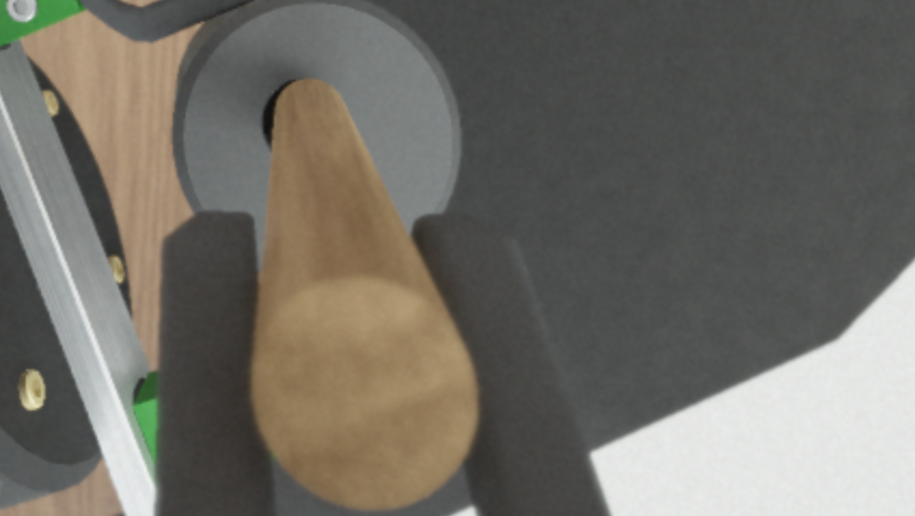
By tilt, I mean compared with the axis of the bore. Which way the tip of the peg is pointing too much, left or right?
It points too much to the right.
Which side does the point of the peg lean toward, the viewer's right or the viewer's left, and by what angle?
The viewer's right, 6.7°
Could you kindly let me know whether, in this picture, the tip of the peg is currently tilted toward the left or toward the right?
The tip is tilted toward the right.
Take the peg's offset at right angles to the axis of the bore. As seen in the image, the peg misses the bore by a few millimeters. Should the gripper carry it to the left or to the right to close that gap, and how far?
To the left, 0.6 mm
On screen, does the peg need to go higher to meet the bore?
No
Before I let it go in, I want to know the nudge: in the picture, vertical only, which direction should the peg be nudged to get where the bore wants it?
Down
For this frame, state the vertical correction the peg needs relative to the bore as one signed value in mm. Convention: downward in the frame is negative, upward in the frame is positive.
-1.5 mm
